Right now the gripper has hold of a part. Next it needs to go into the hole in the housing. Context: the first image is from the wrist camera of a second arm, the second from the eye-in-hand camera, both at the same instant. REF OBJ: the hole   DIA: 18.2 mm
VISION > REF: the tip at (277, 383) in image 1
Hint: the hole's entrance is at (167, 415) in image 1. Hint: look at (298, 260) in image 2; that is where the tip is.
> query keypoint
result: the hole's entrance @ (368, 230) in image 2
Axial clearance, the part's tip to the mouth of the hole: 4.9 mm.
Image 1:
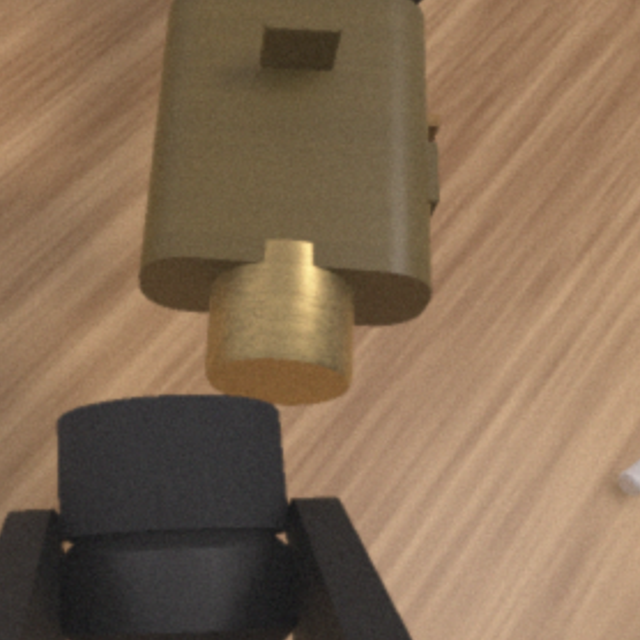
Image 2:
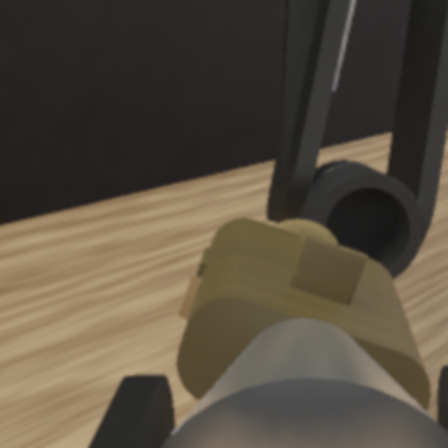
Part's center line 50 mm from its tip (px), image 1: (292, 50)
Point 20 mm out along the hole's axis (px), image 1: (158, 245)
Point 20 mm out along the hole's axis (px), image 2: (396, 252)
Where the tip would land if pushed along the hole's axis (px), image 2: (293, 255)
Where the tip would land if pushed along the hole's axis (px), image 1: (281, 423)

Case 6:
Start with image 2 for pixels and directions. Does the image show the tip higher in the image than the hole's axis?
No

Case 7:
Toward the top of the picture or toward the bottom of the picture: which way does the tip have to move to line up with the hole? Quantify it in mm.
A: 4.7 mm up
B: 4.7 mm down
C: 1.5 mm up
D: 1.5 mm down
A

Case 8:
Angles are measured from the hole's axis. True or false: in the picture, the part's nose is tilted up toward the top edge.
True

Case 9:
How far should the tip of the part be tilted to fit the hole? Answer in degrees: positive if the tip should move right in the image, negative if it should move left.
-10°

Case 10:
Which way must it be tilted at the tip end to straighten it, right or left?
left

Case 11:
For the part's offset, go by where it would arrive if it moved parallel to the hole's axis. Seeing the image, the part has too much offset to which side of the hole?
The left

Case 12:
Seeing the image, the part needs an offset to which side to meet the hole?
The right
